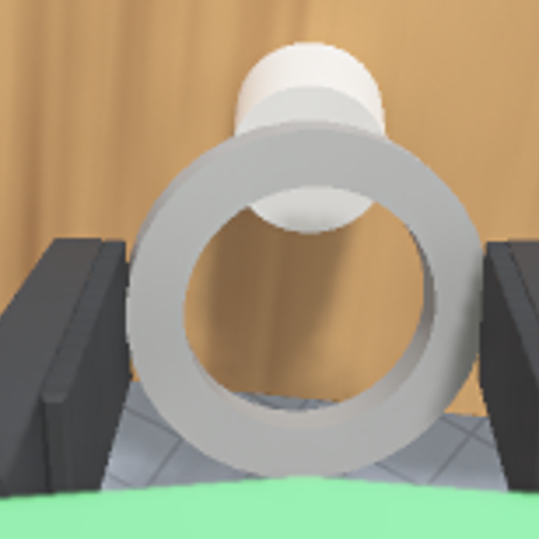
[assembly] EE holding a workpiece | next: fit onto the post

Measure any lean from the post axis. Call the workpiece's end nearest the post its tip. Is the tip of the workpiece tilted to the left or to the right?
The tip is tilted to the left.
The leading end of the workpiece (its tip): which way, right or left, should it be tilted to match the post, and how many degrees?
Right, 9°
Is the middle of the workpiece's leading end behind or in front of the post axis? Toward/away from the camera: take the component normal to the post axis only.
Behind
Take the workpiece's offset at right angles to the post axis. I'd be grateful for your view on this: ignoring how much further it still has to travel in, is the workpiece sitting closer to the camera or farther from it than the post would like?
farther
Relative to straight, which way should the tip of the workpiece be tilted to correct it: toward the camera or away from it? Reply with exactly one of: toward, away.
toward
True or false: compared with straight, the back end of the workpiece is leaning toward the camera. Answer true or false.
true
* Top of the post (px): [309, 161]
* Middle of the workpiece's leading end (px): [303, 296]
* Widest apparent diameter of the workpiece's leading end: 356 px
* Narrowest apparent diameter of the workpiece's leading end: 332 px
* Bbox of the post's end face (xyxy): [230, 85, 388, 232]
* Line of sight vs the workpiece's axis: 20°
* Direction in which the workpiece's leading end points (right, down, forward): [-0.17, -0.32, 0.93]
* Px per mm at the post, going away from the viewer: 8.5
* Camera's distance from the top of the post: 15.2 cm
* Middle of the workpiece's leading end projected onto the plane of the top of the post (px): [304, 247]
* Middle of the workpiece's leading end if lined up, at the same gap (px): [309, 205]
